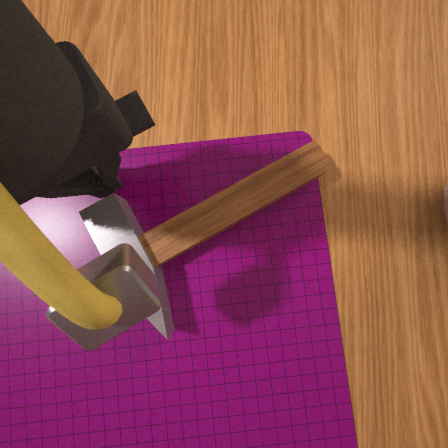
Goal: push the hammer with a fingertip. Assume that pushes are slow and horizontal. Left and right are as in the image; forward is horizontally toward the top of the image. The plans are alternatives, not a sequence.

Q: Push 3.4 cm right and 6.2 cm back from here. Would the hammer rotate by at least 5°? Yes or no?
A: No

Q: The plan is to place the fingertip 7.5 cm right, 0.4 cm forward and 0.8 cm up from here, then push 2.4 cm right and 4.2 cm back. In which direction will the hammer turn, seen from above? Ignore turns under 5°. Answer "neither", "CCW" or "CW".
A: CW

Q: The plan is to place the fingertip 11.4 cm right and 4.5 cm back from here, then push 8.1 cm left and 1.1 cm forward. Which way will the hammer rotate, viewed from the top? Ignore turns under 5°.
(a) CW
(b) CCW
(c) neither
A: b
